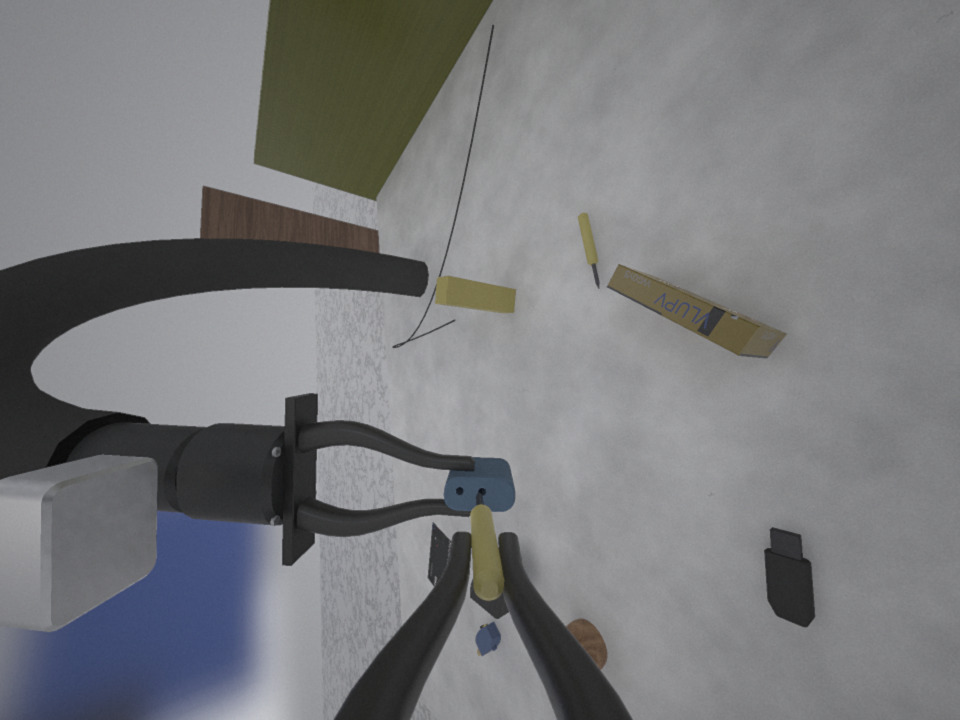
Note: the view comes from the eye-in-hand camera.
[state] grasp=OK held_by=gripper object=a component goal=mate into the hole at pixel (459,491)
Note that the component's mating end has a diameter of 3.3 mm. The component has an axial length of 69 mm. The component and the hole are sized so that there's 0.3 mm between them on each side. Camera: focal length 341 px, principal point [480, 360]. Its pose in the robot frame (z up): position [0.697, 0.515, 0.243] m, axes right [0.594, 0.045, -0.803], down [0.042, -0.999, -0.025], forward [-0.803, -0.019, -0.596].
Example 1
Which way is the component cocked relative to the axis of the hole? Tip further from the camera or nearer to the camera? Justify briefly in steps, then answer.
If it were straight, the component would be seen about 22° from end-on
It's seen about 21° from end-on
Its tail end leans 22 - 21 = 1° nearer to the camera, so its tip points further from the camera
Final answer: further
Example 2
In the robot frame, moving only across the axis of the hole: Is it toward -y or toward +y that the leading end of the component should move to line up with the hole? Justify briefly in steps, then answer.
Move to the right ≈ -9.1 mm, along [0.61, -0.08, -0.79]
Move further from the camera ≈ 1.8 mm, along [-0.05, -1.00, 0.06]
y: -9.1 × -0.08 + 1.8 × -1.0 = -1.1 mm
Final answer: -y
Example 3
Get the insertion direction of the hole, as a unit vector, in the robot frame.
[-0.79, 0.00, -0.61]
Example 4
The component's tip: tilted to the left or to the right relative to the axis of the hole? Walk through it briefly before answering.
Tip at [478, 492]
50 mm back along its center line: [485, 551]
If it were straight, that would be at [475, 555]
The difference has a component of 9.5 px to the right
At about 3.07 px/mm, that's 9.5 / 3.07 = 3.1 mm
Its tail end leans asin(3.1 / 50) = 4° that way, so its tip points to the left
Final answer: left
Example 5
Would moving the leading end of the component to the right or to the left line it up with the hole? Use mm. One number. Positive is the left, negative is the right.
9.1
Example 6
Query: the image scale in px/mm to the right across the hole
2.1
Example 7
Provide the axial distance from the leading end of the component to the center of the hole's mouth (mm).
3.2 mm
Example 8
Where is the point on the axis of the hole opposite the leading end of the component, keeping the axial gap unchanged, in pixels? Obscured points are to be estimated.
[459, 494]
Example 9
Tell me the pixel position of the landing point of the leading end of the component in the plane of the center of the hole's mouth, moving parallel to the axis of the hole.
[478, 490]
